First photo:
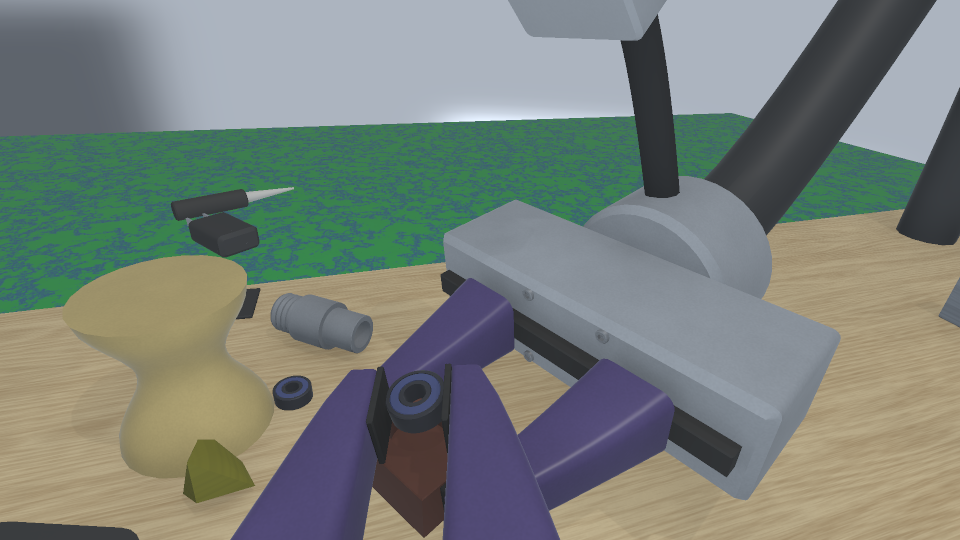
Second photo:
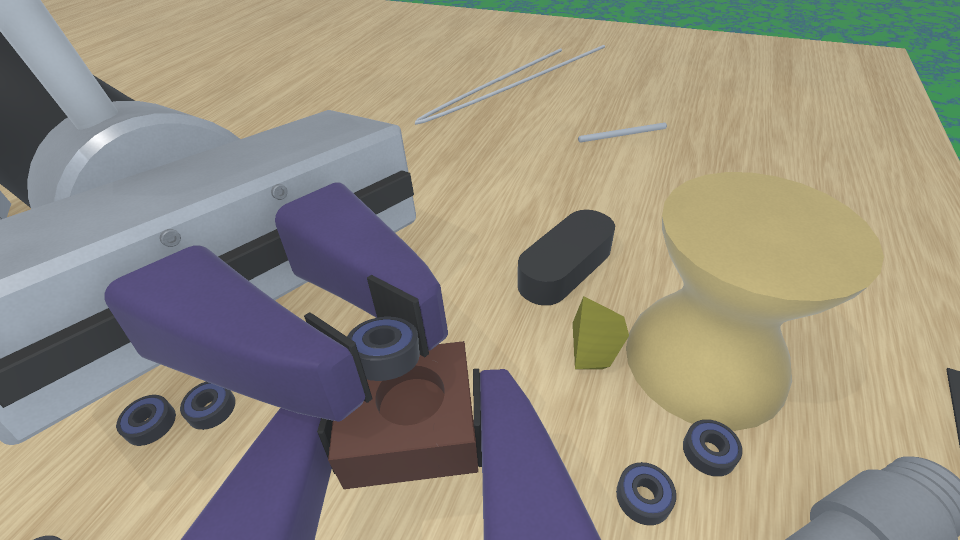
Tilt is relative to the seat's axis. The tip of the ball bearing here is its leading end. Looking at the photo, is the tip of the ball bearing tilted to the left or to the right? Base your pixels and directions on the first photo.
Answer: To the right.

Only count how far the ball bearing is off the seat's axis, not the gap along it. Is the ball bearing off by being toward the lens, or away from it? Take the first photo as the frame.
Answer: Toward the lens, 5.0 mm.

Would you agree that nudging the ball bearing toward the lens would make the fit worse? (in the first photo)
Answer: Yes

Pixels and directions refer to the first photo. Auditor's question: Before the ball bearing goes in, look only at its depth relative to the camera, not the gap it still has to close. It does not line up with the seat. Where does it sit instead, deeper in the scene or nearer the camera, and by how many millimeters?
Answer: Nearer the camera, 5.0 mm

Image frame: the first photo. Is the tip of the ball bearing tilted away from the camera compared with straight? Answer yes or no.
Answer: yes

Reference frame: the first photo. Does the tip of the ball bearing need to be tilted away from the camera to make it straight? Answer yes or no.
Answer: no

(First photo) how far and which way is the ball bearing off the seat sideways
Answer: 0.8 mm right

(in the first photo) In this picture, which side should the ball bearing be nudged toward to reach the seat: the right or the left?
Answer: It should be nudged toward the left.
